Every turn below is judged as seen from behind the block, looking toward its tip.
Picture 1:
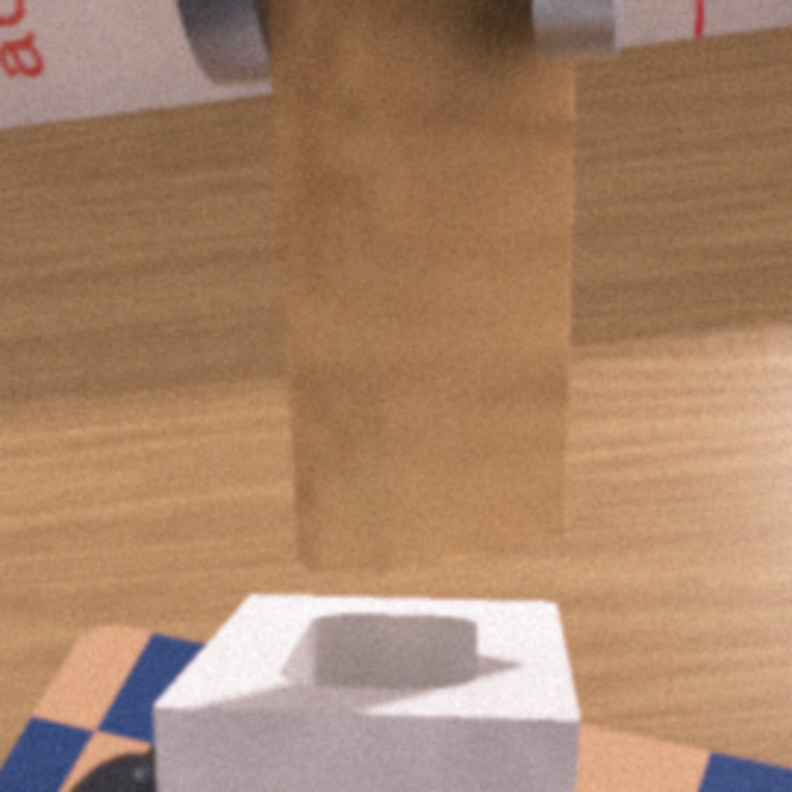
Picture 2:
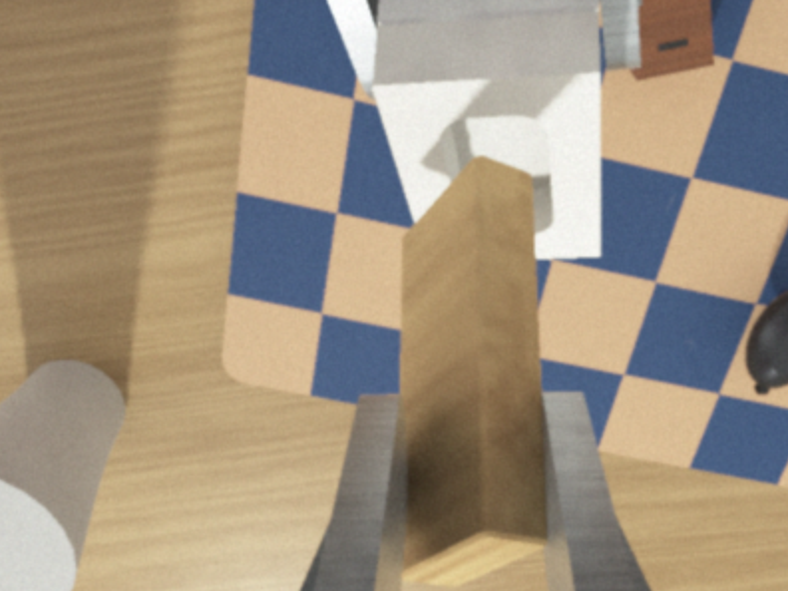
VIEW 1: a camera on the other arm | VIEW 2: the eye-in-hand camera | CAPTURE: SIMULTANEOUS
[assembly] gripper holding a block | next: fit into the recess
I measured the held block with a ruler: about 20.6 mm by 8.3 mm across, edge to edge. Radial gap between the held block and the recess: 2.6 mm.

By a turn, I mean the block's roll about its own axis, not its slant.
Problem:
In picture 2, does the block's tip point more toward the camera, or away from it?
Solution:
Away
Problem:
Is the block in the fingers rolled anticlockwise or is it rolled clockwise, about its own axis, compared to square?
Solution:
Clockwise
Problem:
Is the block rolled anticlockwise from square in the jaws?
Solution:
No
